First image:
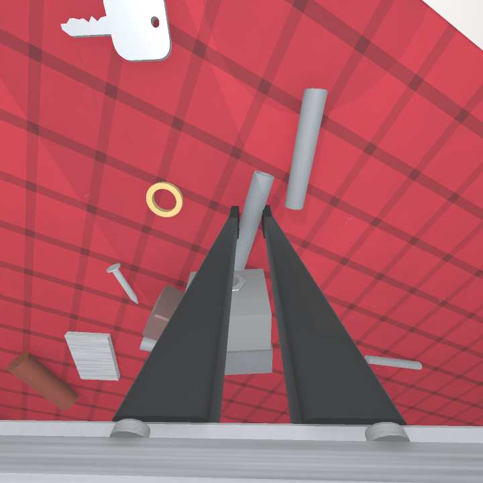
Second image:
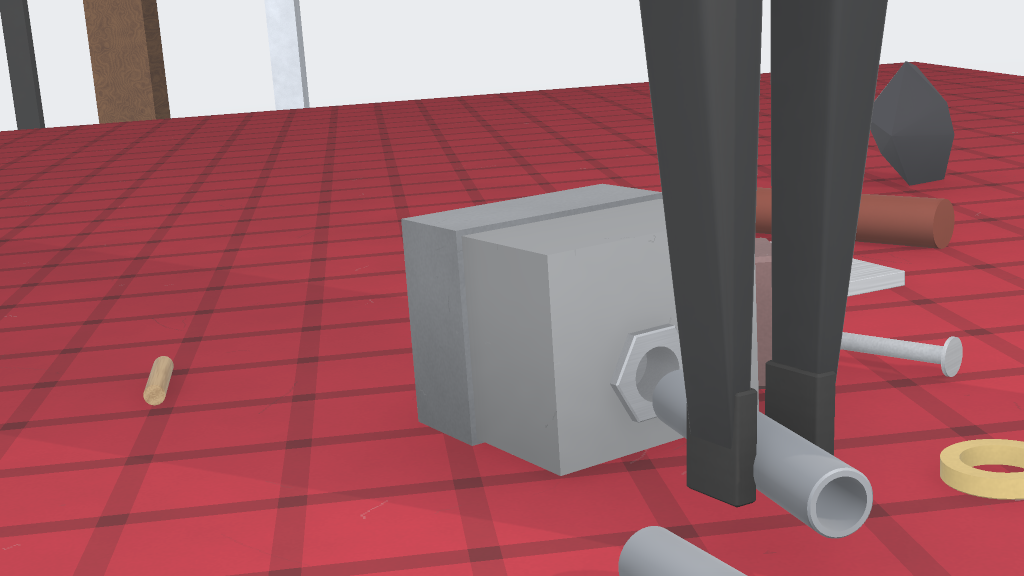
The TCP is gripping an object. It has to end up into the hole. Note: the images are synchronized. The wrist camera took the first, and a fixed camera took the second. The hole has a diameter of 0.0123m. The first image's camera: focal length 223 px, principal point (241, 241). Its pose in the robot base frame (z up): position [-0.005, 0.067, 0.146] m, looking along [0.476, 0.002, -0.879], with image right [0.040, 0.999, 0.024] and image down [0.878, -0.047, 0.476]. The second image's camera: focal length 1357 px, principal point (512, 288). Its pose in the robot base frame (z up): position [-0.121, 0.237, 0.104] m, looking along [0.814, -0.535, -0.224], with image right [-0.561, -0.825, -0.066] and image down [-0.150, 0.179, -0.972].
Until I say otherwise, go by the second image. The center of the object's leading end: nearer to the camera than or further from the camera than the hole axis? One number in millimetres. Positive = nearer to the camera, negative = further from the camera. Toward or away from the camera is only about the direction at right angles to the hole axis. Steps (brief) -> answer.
The second image: leading end at (679, 397), hole at (657, 374)
The first image: leading end at (236, 265), hole at (230, 281)
Let g be the gap along the axis, d the offset away from the second image's camera, and s the offset downward in the second image
s ≈ 3.3 mm
In the second image it looks 5.6 mm out along the axis: 0.67 g + 0.74 d - 0.01 s = 5.6
In the first image it looks 5.0 mm across the axis (right is positive): -0.87 d + 0.5 s = 5.0
Solving: g = 12.7 mm, d = -3.9 mm
=> 3.9

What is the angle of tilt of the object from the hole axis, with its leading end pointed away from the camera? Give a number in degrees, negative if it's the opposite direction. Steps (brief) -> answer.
If it were straight, the object would be seen about 44° from end-on
It's seen about 29° from end-on
Its back end leans 44 - 29 = 15° nearer to the camera, so its leading end points further from the camera
=> 15

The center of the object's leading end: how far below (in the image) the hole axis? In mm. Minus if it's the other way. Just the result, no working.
3.3

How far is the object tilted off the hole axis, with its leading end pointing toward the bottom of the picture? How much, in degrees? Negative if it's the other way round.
-7
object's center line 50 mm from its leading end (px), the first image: (257, 197)
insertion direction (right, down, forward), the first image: [0.04, 0.88, 0.48]
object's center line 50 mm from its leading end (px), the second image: (798, 475)
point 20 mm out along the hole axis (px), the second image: (721, 394)
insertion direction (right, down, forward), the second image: [-0.56, -0.15, 0.81]
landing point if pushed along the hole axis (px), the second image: (640, 385)
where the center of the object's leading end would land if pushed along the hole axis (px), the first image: (237, 279)

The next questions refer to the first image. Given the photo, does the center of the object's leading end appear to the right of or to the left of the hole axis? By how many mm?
right, 5.0 mm
